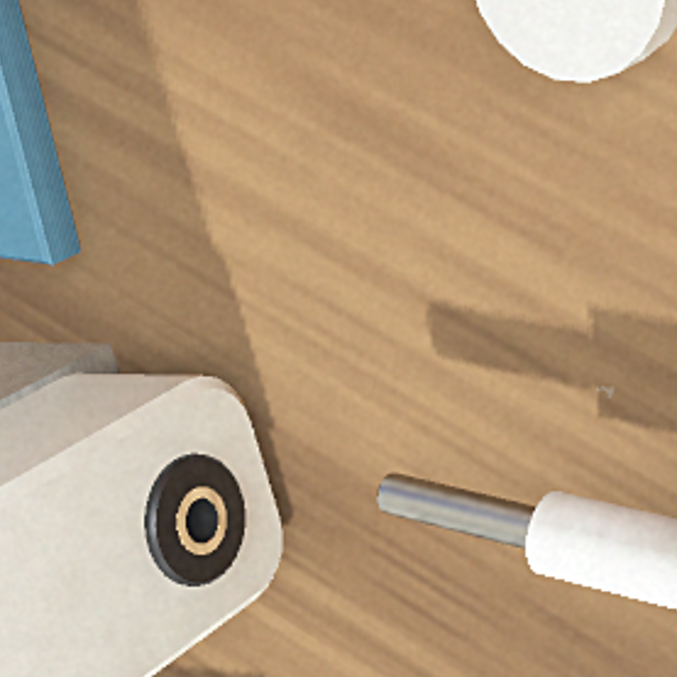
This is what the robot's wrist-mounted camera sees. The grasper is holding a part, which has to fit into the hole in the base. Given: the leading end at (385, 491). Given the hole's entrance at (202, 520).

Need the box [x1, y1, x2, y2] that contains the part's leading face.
[376, 477, 393, 506]
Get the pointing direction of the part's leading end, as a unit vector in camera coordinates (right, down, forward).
[-0.86, -0.24, 0.45]
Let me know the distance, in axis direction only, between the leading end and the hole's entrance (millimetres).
23.7 mm
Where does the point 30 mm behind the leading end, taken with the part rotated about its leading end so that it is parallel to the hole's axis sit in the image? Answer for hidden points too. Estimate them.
(660, 510)
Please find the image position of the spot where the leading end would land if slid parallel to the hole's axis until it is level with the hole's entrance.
(204, 479)
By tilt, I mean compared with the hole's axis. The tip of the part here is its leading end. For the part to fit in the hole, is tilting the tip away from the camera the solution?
Yes
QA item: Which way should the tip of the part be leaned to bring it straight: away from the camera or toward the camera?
The tip should be leaned 5.2° away from the camera.
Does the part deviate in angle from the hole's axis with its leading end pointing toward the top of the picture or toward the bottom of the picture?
Up
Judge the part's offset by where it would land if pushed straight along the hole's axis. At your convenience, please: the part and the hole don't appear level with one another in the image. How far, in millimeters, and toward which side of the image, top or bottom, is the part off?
Toward the top, 4.2 mm
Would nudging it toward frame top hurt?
Yes
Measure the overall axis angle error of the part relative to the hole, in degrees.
9.8 degrees
